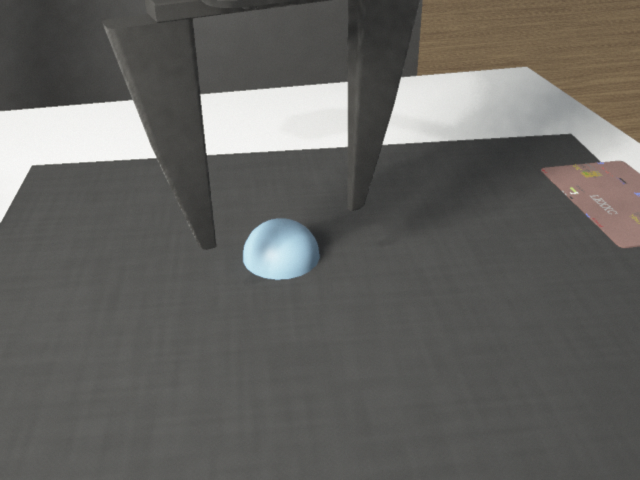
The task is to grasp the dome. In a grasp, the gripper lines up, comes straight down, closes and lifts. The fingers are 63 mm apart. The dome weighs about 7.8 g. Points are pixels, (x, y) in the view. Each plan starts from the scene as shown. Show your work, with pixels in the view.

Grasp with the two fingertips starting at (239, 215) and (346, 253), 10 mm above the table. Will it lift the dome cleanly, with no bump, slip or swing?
Way in: clear.
The fingers overlap it by 8 mm from their tips.
They meet a corner or a slope.
That's too steep for friction to hold.
Answer: No

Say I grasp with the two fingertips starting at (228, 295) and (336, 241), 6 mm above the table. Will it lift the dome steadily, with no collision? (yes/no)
Way in: clear.
The fingers overlap it by 8 mm from their tips.
They only catch its edge, so the first finger pushes it aside.
Answer: no
